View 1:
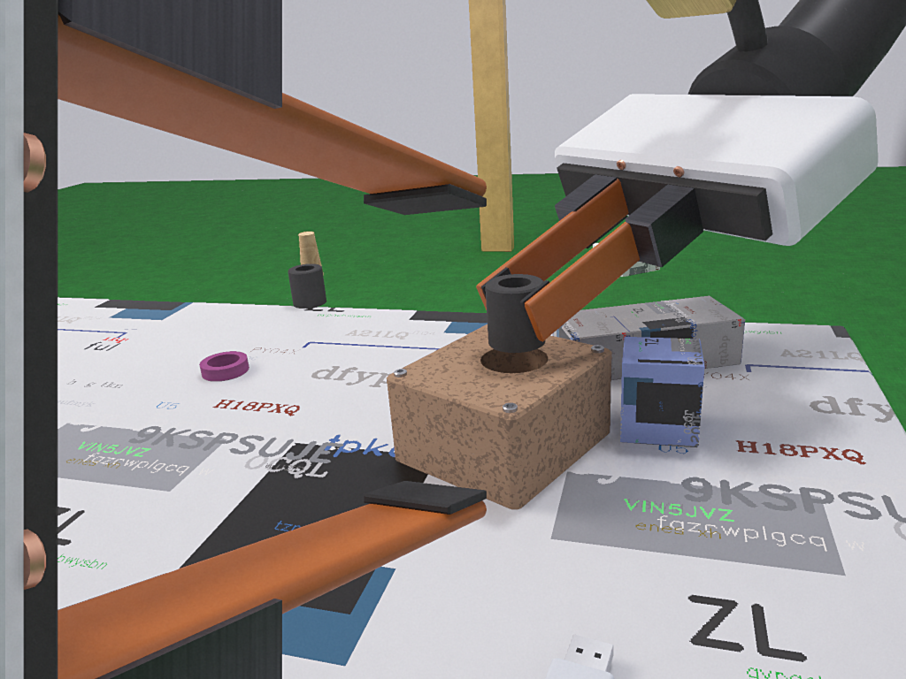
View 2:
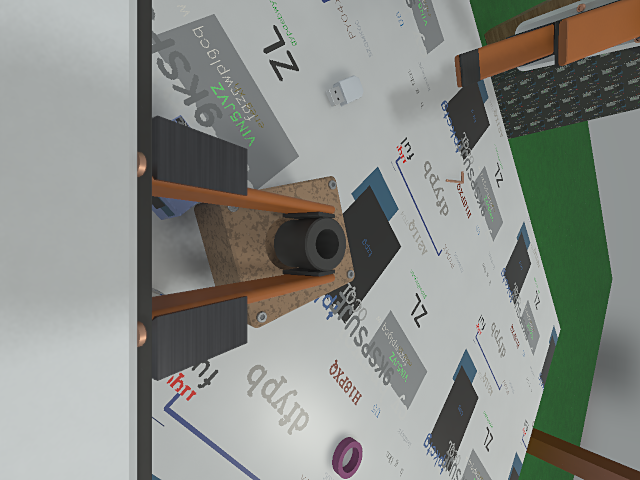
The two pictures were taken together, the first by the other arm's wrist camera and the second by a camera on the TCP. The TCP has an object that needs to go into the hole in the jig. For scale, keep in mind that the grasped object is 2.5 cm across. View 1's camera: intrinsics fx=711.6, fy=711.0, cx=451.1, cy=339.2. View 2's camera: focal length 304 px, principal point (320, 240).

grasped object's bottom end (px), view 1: (516, 341)
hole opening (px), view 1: (514, 358)
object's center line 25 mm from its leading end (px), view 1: (514, 287)
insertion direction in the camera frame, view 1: [0.07, 0.92, 0.38]
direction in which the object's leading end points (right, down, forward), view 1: [0.07, 0.92, 0.38]
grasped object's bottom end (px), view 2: (294, 243)
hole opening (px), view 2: (289, 243)
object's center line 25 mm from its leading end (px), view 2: (324, 243)
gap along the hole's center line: 7.8 mm
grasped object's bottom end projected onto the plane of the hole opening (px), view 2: (286, 243)
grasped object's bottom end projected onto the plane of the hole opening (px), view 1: (517, 357)
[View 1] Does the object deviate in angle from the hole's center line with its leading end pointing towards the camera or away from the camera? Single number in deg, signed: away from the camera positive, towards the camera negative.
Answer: 0
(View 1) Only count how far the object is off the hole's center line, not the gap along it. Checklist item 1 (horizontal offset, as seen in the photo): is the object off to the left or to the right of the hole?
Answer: Right
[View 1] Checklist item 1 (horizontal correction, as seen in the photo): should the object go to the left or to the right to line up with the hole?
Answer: Left
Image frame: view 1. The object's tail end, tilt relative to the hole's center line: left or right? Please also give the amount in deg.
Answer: 0°
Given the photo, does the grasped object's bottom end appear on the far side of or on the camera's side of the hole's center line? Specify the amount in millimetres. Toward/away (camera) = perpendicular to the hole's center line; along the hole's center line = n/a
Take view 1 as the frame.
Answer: far side, 1.1 mm
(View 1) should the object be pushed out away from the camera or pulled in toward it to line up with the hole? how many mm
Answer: pulled in toward the camera, 1.1 mm
